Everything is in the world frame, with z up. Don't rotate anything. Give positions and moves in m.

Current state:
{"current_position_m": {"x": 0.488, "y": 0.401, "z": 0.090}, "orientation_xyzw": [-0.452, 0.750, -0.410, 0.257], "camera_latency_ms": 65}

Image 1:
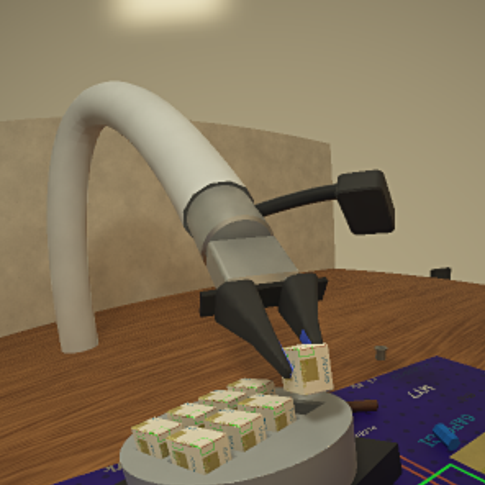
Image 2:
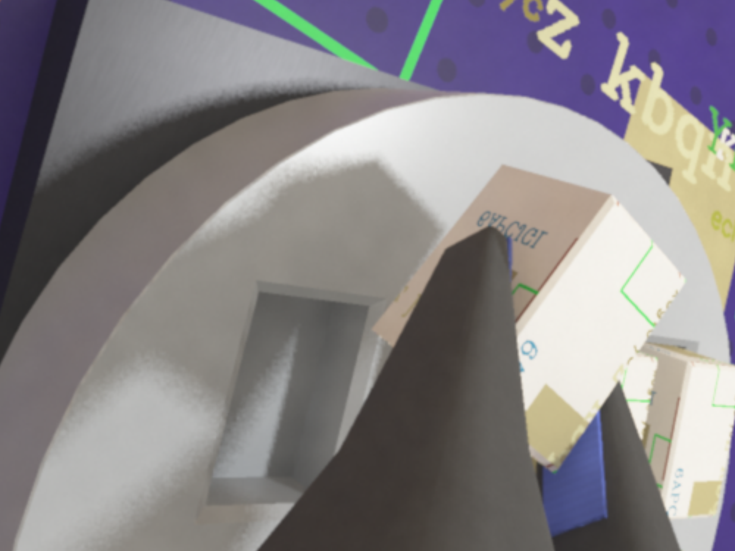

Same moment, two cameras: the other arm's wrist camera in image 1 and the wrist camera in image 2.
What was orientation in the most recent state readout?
[-0.452, 0.750, -0.410, 0.257]
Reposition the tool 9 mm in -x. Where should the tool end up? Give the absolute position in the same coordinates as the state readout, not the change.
{"x": 0.479, "y": 0.401, "z": 0.090}
